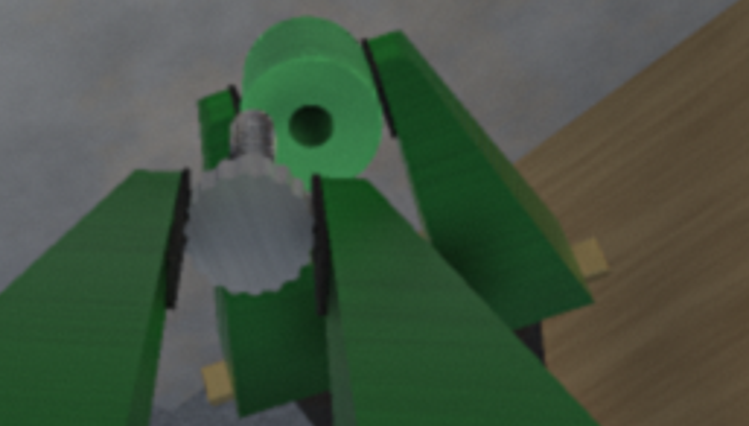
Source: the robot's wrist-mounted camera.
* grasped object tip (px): [253, 128]
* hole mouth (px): [311, 126]
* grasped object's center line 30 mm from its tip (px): [250, 220]
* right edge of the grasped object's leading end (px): [274, 128]
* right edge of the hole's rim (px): [334, 125]
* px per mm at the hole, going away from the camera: 6.7
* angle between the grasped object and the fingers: 0°
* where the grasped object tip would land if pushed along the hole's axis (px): [253, 114]
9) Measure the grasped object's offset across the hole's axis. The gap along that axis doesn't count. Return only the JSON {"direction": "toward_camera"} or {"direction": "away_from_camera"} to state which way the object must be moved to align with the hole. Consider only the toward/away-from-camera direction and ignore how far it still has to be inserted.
{"direction": "away_from_camera"}
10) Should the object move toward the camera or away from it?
away
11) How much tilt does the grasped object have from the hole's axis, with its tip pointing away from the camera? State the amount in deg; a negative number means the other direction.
0
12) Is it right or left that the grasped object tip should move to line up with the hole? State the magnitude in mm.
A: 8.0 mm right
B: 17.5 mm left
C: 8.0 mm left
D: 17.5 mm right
A
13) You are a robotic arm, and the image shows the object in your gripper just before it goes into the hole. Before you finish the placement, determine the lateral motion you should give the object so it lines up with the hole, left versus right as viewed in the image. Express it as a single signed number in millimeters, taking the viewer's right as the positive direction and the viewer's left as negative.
+8.0 mm
